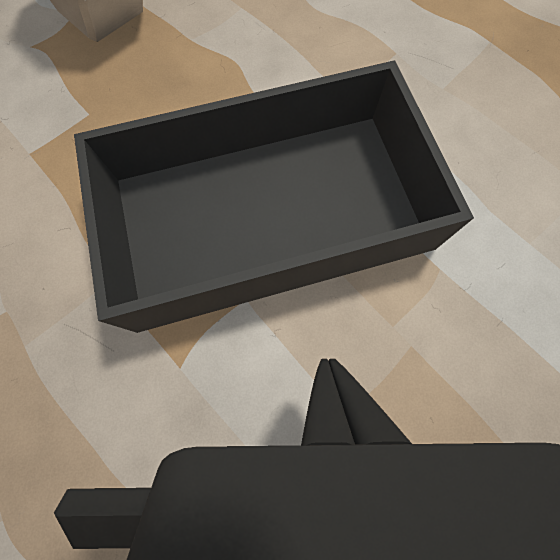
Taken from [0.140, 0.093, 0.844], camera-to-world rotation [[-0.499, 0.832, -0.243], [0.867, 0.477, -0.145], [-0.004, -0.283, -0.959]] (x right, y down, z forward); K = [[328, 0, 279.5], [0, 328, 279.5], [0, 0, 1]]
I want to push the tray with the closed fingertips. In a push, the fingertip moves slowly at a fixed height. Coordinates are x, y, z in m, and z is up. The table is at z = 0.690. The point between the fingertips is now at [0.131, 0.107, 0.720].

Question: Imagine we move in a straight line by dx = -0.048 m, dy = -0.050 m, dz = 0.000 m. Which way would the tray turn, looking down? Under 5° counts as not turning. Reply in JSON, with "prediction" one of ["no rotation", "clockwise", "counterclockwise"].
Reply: {"prediction": "no rotation"}

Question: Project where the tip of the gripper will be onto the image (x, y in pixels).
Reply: [274, 210]

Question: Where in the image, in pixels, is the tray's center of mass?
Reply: [267, 201]

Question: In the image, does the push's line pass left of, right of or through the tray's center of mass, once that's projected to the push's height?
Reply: Through it

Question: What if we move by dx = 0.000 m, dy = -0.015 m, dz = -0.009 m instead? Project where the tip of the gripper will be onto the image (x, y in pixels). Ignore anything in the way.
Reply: [290, 356]

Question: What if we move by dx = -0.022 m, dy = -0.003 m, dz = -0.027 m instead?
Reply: [335, 328]
